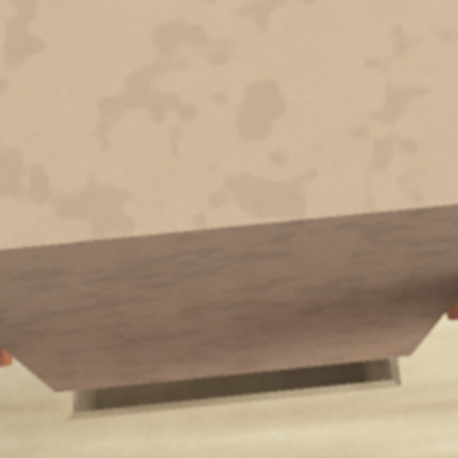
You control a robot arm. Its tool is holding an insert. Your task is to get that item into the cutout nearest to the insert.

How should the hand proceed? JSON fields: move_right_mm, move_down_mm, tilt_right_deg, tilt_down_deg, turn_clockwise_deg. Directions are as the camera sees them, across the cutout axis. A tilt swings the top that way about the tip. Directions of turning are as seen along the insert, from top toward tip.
{"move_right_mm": -0.1, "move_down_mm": -0.1, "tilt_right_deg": 1, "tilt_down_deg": 0, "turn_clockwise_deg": 0}
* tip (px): (223, 258)
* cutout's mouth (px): (223, 289)
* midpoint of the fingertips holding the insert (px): (211, 130)
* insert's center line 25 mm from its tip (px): (218, 212)
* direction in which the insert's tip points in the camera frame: [0.00, 0.33, 0.94]
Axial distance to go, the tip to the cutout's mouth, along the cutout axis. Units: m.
Hard to tell when looking along the axis: probably 0.0120 to 0.0330 m. A side view would help.
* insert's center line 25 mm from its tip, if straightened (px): (221, 212)
